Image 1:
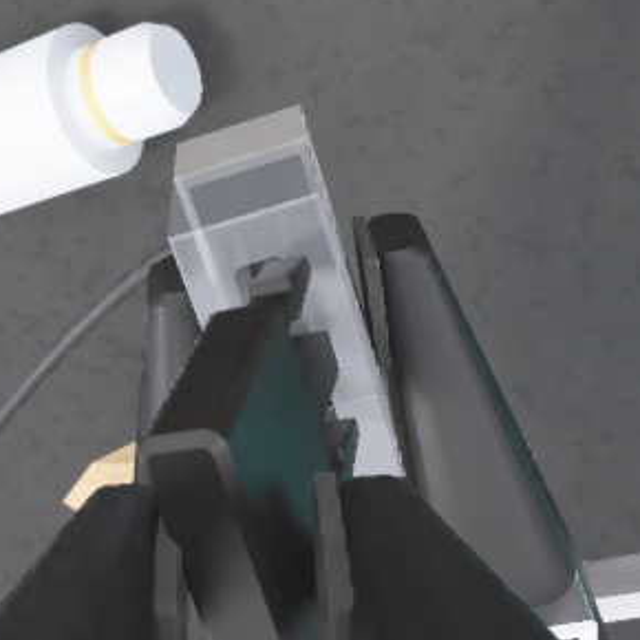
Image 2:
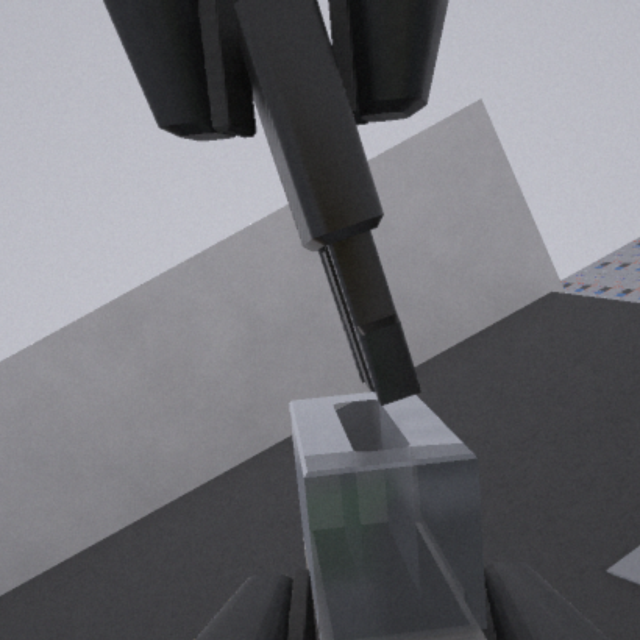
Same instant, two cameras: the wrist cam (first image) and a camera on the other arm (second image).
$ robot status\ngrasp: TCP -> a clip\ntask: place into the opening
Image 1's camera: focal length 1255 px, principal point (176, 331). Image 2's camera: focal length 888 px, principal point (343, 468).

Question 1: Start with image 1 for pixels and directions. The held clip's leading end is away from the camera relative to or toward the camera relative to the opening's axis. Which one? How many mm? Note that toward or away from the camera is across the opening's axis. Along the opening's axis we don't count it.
toward, 3 mm

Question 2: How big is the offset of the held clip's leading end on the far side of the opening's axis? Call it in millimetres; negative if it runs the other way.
-3

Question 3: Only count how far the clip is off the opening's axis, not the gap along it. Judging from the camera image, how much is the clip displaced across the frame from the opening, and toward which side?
3 mm toward the right

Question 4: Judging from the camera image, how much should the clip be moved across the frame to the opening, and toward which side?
3 mm toward the left

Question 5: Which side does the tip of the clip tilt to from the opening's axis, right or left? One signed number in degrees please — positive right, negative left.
13

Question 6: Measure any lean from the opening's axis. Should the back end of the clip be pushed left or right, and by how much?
Right, 13°

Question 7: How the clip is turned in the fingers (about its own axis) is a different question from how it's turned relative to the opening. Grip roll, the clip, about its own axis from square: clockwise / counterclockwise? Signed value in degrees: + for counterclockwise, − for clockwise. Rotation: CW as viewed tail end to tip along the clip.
15
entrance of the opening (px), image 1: (292, 364)
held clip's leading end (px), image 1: (314, 351)
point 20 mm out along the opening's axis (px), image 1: (302, 461)
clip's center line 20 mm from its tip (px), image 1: (278, 451)
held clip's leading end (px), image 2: (388, 386)
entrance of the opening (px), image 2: (367, 422)
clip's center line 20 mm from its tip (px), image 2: (333, 215)
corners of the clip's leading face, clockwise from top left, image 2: (360, 381), (394, 369), (422, 392), (381, 406)
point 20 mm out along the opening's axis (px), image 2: (352, 241)
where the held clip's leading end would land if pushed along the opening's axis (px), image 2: (390, 415)
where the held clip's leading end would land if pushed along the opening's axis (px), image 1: (312, 337)

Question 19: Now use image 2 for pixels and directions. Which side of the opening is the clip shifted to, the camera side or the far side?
The far side, 3 mm.

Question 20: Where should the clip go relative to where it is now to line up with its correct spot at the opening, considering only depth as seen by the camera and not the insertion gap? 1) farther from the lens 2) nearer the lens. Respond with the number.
2
